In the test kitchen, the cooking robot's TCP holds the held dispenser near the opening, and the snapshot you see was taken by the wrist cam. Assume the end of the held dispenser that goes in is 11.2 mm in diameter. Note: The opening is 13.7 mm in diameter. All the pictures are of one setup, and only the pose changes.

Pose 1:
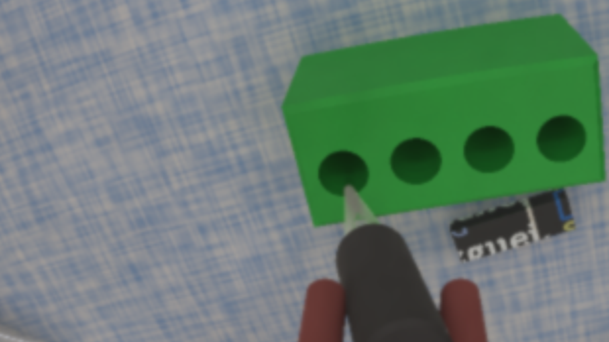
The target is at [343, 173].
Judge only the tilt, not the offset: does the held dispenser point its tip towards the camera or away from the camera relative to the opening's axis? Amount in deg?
away, 10.7 deg

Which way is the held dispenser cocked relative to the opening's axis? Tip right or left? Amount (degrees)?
left, 7.4 deg

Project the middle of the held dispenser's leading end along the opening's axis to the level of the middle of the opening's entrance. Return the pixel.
[349, 186]

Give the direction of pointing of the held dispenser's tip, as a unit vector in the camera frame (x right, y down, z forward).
[-0.15, -0.40, 0.90]

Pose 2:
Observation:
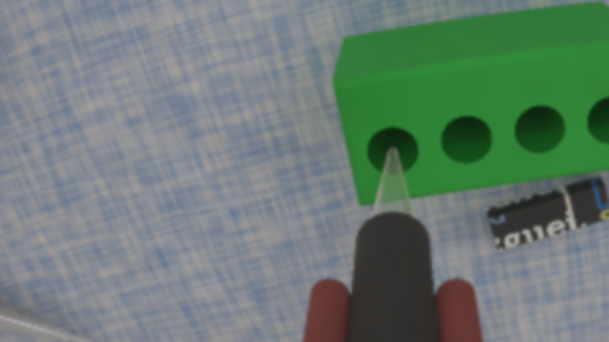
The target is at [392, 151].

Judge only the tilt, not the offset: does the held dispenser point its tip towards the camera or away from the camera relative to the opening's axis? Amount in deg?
0.0 deg

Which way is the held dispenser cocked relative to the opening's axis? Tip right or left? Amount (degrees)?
0.0 deg

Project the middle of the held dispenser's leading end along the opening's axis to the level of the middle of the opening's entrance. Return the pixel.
[392, 151]

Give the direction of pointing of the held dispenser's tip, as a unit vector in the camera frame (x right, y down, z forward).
[0.00, -0.54, 0.84]

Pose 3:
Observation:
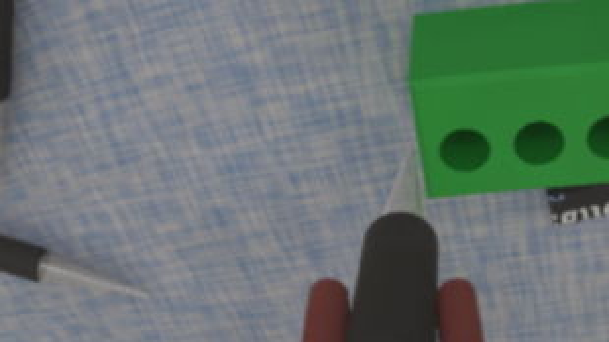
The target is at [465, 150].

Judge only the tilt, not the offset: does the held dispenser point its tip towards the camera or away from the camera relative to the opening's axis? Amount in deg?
away, 9.0 deg

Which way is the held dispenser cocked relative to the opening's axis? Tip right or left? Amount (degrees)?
right, 0.3 deg

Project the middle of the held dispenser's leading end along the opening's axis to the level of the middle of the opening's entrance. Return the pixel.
[411, 150]

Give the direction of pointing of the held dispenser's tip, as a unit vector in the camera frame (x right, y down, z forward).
[0.06, -0.54, 0.84]

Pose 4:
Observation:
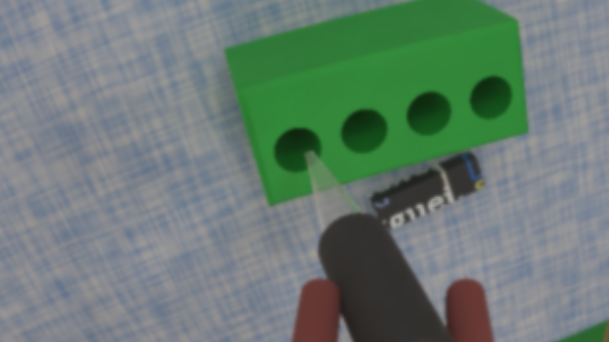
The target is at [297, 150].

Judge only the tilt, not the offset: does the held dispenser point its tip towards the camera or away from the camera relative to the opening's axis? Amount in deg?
0.0 deg

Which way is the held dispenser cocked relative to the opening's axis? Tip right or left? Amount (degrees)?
0.0 deg

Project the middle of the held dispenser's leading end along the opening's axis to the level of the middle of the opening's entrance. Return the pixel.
[300, 135]

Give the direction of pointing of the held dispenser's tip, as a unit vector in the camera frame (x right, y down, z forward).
[-0.28, -0.52, 0.81]
